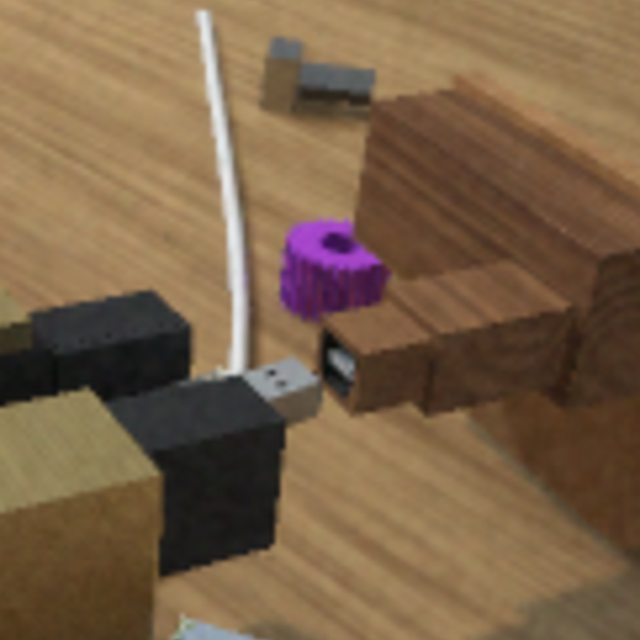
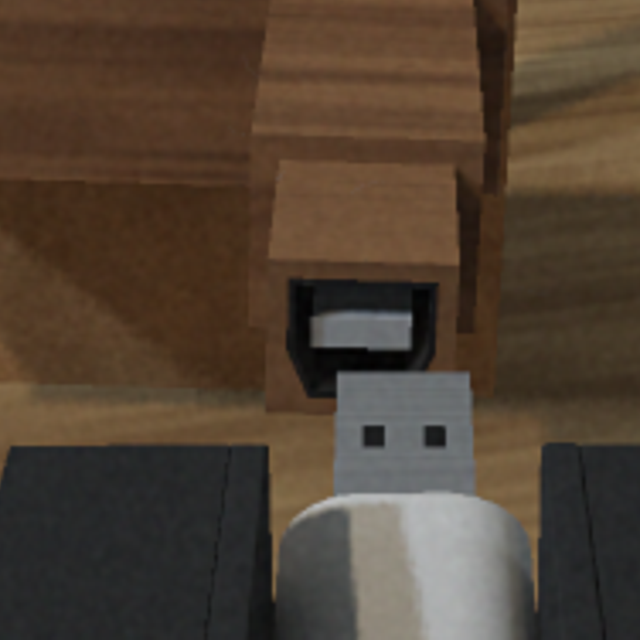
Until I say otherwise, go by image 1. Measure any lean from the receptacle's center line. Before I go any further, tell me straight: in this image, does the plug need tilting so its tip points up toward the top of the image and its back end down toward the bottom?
No
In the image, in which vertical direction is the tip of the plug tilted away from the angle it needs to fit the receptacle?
Up
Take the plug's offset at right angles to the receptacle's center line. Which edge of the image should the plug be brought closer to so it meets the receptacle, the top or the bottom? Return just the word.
top
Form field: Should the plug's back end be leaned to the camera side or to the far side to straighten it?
The back end should be leaned 4.3° to the camera side.
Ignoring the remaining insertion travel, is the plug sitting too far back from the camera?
No.
